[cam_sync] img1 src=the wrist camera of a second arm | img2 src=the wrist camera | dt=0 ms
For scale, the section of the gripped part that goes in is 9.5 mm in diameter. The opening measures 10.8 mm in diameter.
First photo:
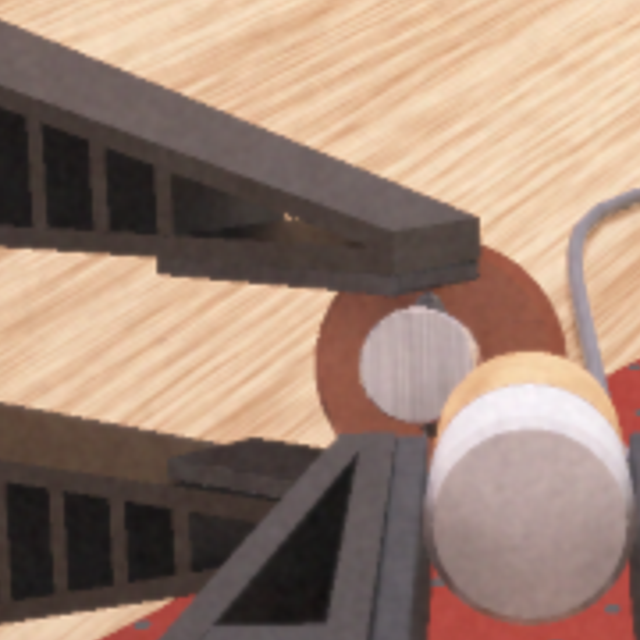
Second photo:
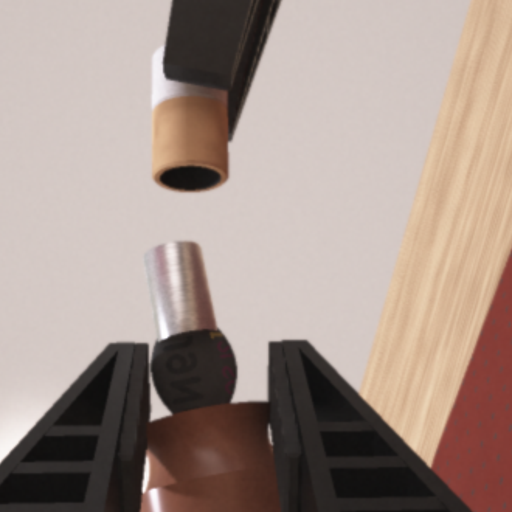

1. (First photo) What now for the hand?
Tilt the gripped part's tail end 10° up in the image, pivoting on its tip. Shift the gripped part 9.0 mm right and 2.6 mm down in the image. Then push it straight in.
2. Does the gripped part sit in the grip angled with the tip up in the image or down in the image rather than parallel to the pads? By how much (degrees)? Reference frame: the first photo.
up, 10°
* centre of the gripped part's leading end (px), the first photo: (417, 366)
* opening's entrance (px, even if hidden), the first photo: (528, 440)
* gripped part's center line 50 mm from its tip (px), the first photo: (447, 363)
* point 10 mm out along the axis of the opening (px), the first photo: (528, 413)
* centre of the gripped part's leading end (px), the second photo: (171, 251)
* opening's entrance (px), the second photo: (190, 178)
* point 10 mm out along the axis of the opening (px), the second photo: (190, 232)
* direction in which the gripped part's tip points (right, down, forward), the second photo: [-0.19, -0.93, 0.31]
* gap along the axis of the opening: 16.5 mm
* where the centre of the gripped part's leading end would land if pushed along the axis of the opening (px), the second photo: (171, 156)
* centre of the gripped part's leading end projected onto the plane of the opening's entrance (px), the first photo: (405, 406)
